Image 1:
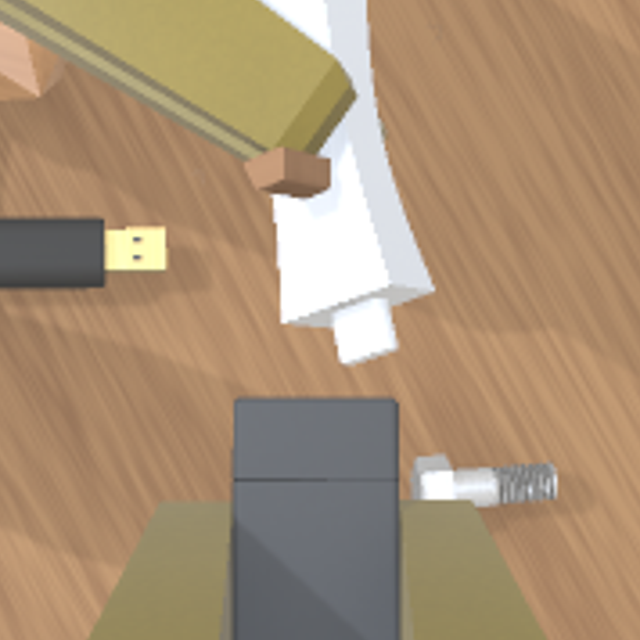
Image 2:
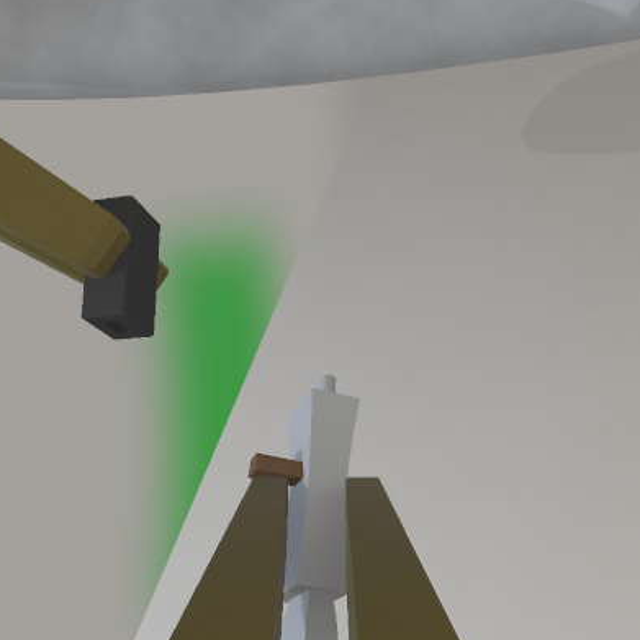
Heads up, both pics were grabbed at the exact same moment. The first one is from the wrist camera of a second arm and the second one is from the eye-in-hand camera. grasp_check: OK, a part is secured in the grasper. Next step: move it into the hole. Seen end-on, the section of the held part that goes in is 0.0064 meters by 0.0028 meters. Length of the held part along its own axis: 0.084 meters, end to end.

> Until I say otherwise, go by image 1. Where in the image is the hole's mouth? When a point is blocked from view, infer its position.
[315, 406]
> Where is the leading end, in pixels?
[369, 356]
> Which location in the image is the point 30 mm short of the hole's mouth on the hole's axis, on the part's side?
[314, 43]
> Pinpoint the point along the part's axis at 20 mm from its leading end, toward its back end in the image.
[328, 170]
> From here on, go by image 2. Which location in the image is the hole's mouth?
[118, 327]
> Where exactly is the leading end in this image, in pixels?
[324, 382]
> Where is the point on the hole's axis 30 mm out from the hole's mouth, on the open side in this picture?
[107, 483]
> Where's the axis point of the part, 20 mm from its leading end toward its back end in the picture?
[317, 485]
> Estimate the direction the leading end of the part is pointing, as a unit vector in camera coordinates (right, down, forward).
[0.06, -0.91, 0.41]
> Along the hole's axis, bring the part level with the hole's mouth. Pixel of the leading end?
[324, 320]
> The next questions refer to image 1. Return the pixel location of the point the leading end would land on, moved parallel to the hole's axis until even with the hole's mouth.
[371, 472]
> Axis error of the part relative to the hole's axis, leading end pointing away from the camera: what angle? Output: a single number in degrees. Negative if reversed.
0
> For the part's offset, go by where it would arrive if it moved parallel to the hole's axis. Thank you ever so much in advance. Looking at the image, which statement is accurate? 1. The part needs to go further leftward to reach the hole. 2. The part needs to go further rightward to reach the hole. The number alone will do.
1
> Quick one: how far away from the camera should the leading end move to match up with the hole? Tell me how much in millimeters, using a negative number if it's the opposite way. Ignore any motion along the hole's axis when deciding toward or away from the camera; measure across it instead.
-39.2
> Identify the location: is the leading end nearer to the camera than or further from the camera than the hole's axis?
further
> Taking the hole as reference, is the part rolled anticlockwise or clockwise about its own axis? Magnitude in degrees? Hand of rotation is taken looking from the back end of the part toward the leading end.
35° clockwise
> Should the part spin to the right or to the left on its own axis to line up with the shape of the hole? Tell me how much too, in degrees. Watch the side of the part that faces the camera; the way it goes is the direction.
35° right
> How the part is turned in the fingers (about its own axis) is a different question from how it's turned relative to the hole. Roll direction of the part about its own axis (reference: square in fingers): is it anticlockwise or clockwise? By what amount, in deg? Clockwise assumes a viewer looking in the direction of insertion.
20° clockwise
